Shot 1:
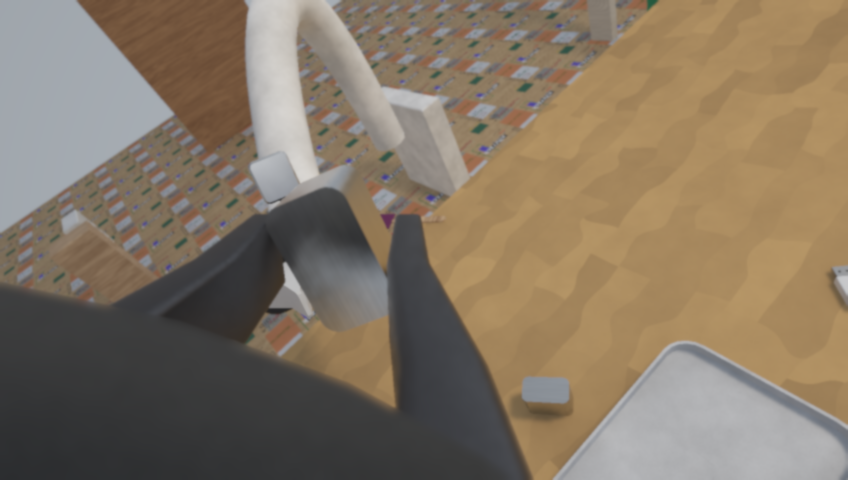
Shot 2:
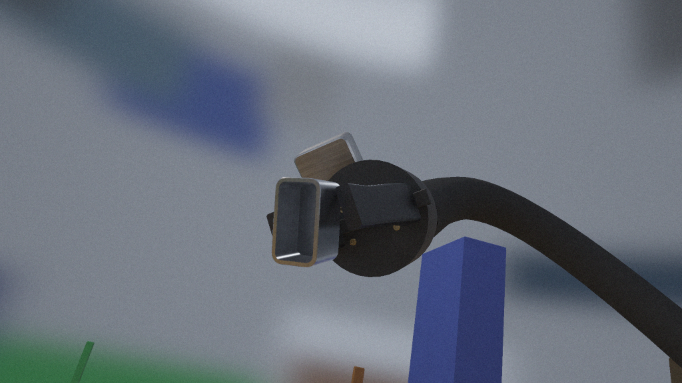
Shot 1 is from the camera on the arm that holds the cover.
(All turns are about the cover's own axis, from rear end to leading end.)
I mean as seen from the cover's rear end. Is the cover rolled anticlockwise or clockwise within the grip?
Anticlockwise

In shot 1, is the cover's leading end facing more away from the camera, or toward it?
Away

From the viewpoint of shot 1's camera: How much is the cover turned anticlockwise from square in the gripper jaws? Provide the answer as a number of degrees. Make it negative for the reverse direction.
23

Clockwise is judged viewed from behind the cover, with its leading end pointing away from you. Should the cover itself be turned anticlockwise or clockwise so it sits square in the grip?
Clockwise

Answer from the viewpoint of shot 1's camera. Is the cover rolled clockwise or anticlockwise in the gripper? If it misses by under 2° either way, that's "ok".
Anticlockwise
